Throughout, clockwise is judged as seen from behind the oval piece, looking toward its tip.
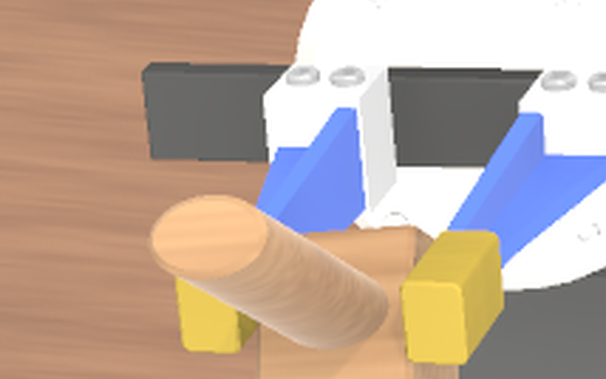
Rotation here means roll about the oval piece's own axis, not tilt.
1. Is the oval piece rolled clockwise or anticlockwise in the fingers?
clockwise
